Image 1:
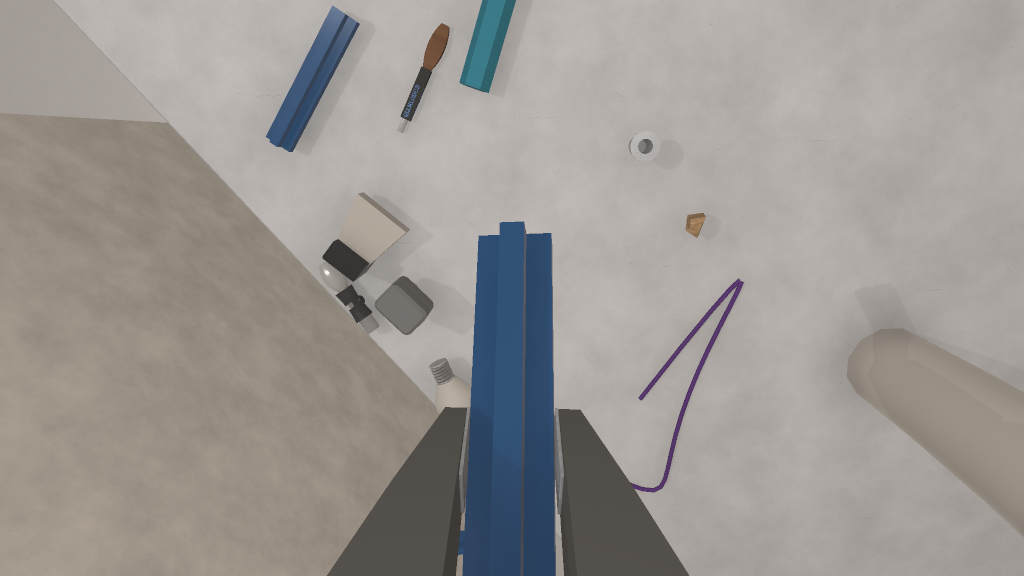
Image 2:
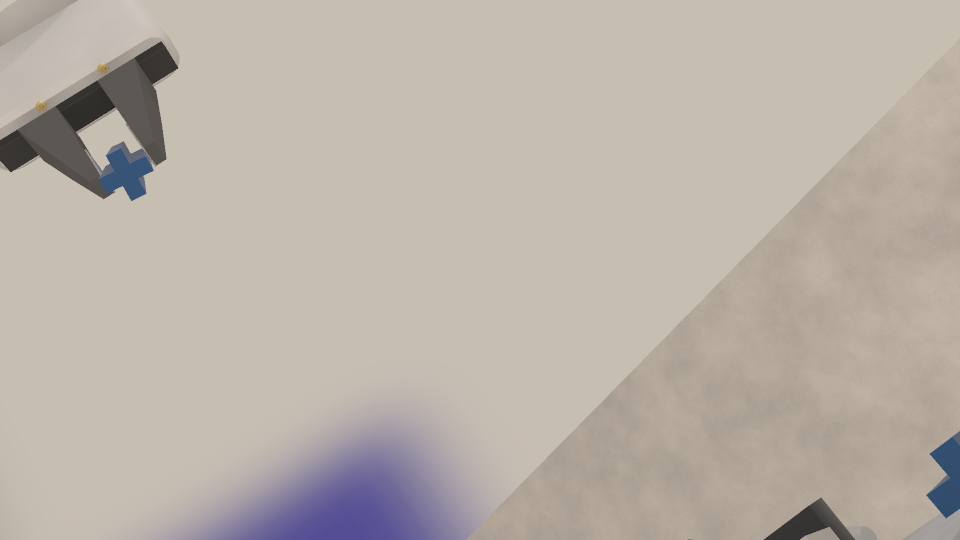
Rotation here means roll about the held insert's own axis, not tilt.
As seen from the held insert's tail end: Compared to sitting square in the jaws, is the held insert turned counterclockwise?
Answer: Yes
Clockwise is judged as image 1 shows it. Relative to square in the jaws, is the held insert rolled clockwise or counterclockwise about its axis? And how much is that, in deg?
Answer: 6 deg counterclockwise
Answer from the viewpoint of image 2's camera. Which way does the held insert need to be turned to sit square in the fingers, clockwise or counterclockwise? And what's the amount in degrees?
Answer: 6 deg counterclockwise
